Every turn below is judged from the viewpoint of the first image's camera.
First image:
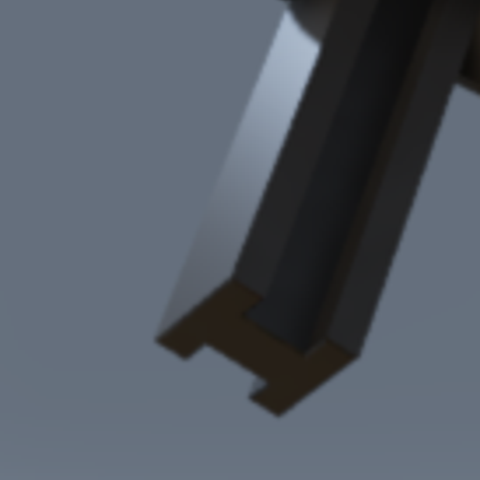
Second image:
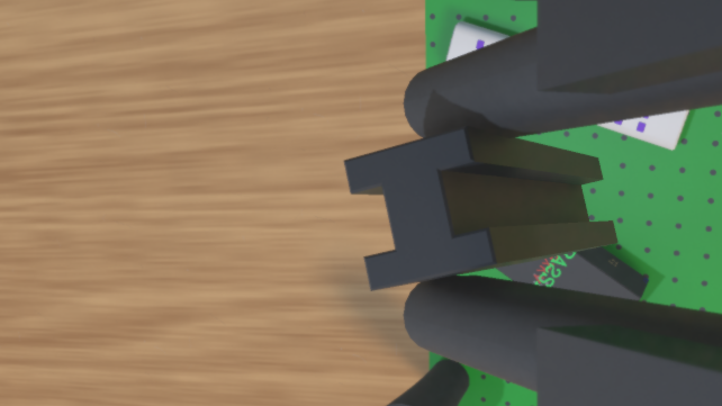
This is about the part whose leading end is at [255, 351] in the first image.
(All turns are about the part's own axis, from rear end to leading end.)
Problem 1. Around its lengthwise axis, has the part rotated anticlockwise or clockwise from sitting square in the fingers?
clockwise
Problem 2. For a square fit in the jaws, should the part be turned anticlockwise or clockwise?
anticlockwise
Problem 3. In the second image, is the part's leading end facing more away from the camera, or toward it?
away
